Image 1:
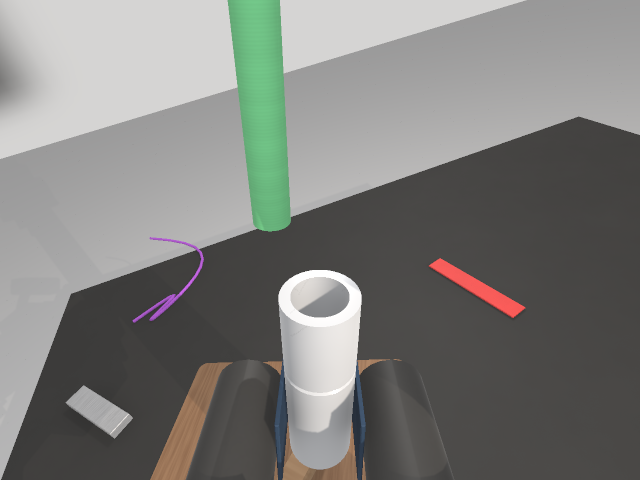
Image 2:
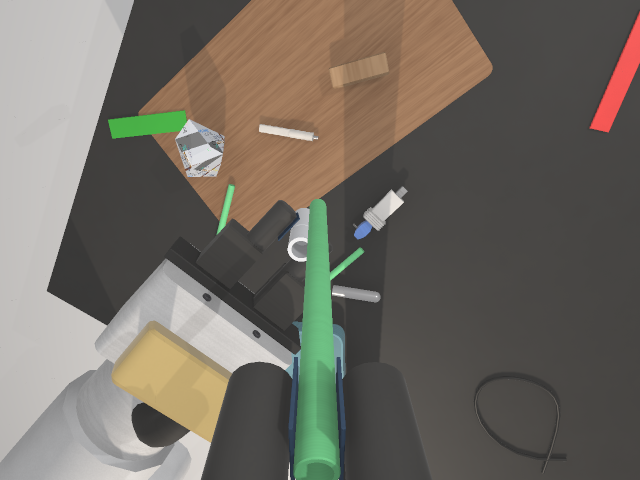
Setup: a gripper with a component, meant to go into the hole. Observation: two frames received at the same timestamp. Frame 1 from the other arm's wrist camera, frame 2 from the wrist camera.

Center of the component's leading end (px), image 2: [317, 206]
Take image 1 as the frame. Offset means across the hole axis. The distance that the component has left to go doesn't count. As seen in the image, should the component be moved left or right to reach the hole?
Right
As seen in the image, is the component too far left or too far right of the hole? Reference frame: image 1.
Too far left
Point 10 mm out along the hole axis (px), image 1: [319, 245]
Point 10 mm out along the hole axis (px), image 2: [300, 258]
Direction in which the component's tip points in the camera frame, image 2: [0.00, -0.41, 0.91]
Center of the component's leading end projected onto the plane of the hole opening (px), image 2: [317, 206]
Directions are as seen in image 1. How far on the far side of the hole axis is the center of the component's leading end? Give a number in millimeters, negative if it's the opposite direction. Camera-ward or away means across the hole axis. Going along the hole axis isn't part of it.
23
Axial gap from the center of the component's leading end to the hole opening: 0 mm
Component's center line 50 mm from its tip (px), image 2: [317, 253]
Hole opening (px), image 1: [319, 295]
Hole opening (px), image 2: [301, 249]
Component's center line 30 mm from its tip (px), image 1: [259, 66]
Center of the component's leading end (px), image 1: [272, 221]
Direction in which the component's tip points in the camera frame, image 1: [0.00, 0.82, 0.57]
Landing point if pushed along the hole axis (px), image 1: [272, 223]
